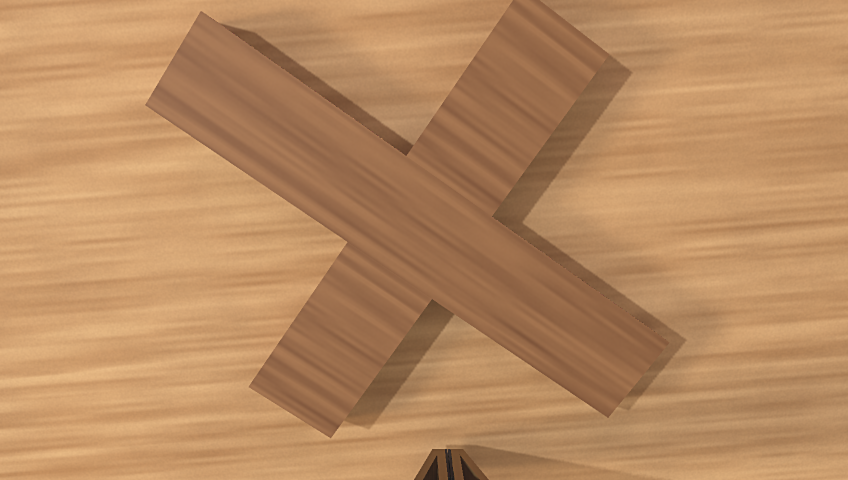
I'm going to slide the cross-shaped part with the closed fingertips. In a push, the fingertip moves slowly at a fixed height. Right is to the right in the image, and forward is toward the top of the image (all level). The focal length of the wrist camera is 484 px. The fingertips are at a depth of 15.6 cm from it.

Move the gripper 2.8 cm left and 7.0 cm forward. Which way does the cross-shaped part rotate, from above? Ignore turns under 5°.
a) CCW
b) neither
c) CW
c
